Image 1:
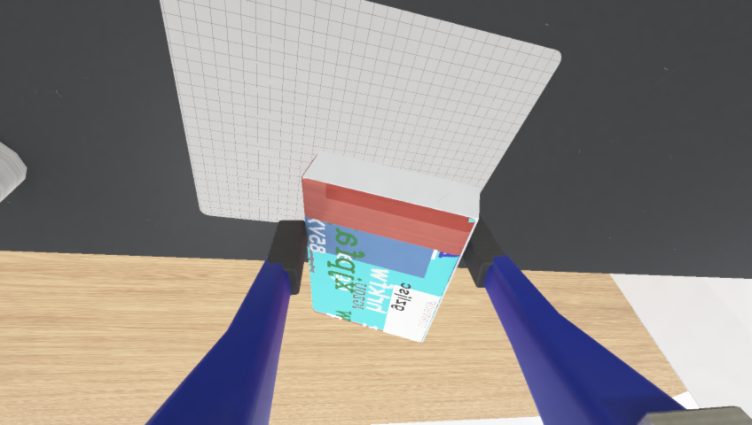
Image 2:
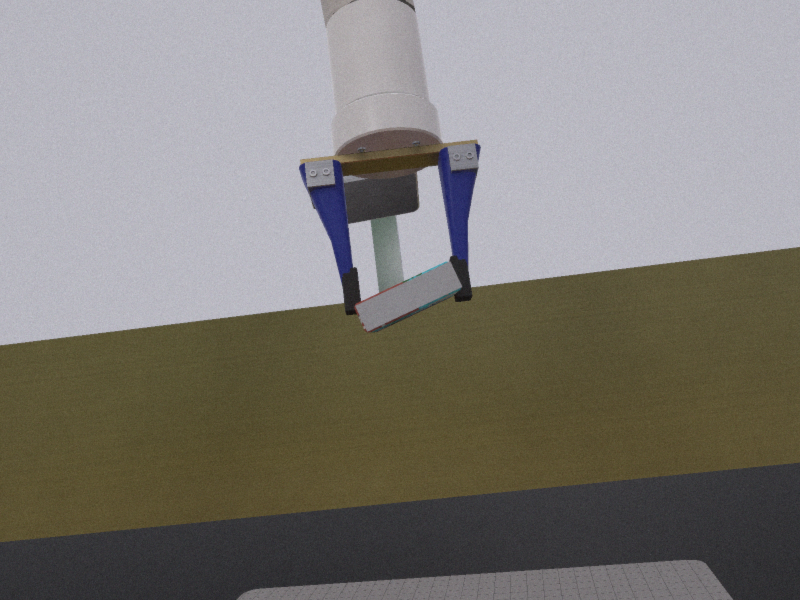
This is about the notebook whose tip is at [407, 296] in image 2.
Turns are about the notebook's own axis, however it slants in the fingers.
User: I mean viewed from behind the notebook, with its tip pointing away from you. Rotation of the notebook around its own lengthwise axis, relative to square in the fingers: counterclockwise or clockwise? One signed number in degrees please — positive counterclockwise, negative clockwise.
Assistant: -18
